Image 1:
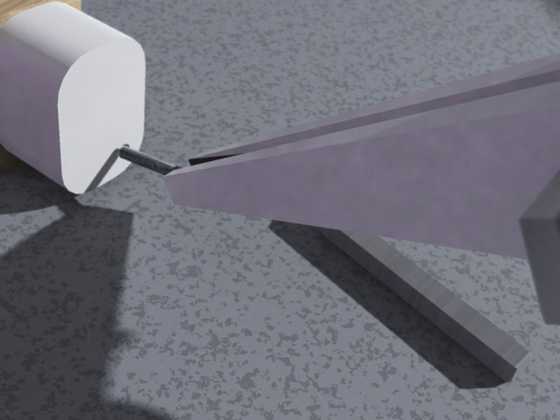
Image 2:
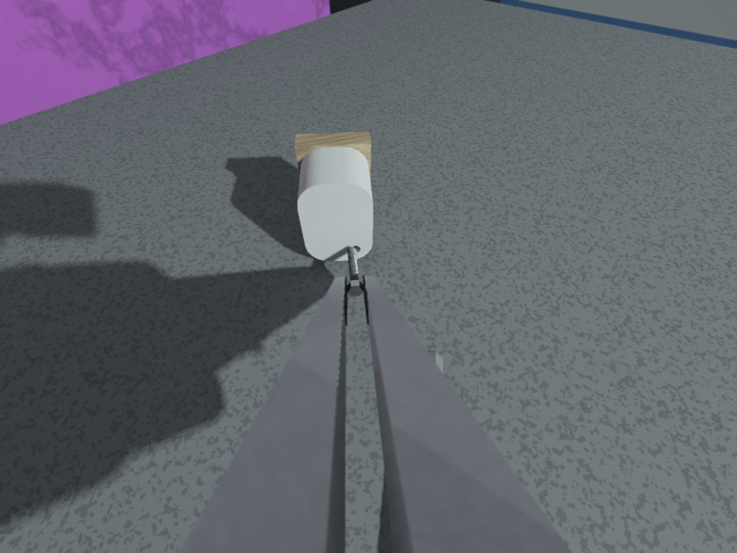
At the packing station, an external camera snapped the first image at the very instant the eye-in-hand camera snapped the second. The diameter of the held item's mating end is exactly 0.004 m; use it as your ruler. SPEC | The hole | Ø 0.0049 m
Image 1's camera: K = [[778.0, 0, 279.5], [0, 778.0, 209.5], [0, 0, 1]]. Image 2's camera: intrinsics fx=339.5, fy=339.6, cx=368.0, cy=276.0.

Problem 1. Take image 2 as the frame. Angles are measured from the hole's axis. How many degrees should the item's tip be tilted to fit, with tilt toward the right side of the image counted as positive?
2°
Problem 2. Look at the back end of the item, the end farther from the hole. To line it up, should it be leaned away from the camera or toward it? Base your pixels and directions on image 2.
Away
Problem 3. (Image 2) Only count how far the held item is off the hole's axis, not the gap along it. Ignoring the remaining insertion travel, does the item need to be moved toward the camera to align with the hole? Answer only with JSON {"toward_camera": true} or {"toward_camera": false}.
{"toward_camera": false}
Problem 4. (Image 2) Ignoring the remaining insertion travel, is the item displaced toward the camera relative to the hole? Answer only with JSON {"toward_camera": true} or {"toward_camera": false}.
{"toward_camera": true}
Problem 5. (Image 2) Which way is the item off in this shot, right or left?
It's off to the left.
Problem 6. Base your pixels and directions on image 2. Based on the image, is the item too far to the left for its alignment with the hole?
Yes
